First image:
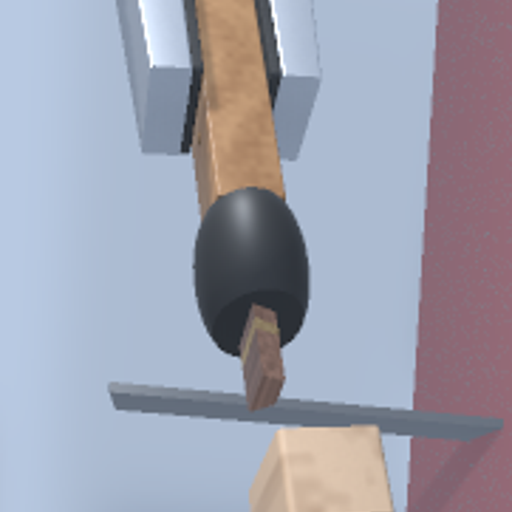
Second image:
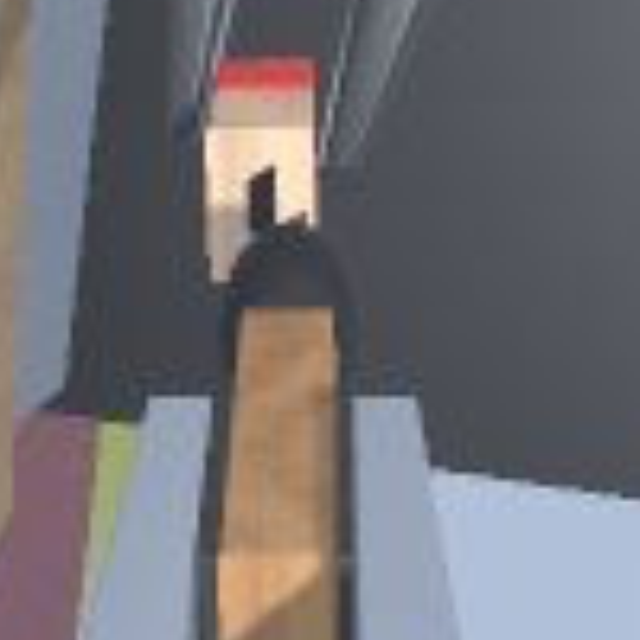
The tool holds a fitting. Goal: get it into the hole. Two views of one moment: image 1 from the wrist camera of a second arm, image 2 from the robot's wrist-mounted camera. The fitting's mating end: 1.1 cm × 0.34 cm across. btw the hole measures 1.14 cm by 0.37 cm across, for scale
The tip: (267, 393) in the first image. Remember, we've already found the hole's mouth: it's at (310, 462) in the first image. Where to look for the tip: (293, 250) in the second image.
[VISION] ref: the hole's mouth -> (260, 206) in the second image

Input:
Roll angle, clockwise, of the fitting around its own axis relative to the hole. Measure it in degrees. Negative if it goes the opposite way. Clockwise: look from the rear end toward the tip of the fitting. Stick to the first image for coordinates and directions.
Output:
1

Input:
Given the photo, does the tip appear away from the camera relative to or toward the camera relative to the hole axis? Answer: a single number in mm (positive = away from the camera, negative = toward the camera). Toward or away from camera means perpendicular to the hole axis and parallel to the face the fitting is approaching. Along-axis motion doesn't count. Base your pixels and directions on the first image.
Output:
-0.5

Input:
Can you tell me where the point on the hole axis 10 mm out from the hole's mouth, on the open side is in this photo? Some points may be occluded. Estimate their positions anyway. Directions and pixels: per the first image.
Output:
(299, 392)

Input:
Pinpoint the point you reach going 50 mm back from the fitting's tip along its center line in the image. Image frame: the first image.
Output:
(225, 93)

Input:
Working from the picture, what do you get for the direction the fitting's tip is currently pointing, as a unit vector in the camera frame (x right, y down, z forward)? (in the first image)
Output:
[0.15, 0.93, -0.35]

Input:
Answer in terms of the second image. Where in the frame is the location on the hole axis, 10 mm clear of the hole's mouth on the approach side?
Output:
(257, 244)

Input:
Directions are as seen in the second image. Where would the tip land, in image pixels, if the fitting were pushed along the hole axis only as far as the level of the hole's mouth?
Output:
(294, 210)

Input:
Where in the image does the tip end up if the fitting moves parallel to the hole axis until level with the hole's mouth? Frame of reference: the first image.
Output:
(278, 465)
